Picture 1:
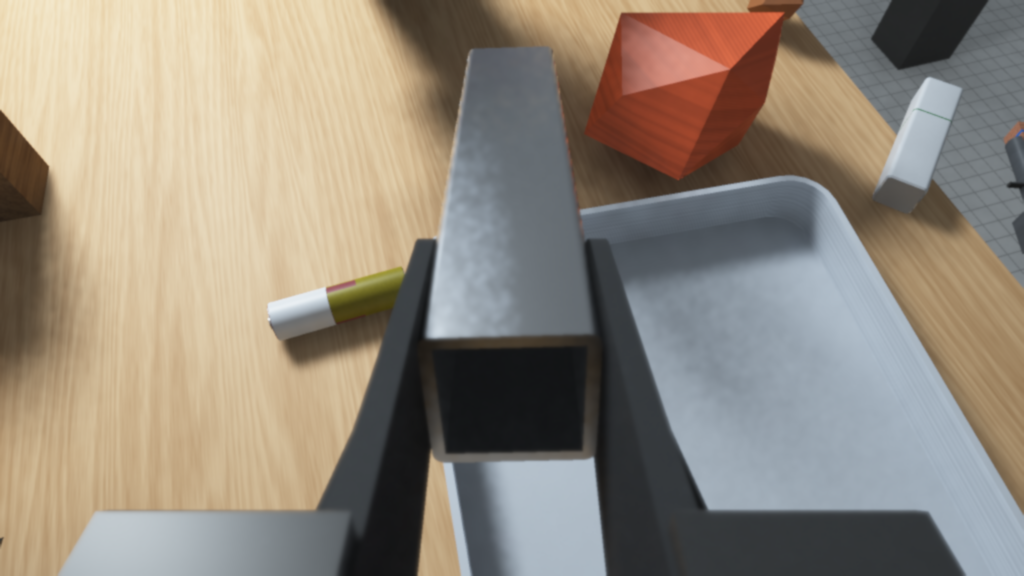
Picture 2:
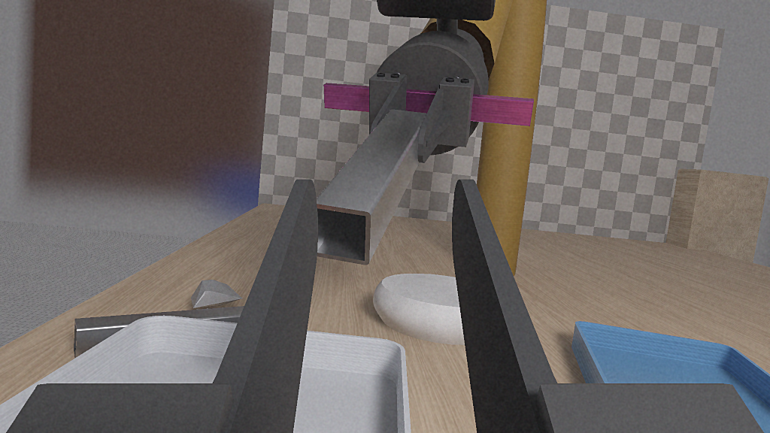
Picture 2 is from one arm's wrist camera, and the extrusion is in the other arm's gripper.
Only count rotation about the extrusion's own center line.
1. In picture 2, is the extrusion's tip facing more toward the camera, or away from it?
Toward
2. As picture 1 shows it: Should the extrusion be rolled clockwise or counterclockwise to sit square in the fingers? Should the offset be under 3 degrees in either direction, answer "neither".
neither
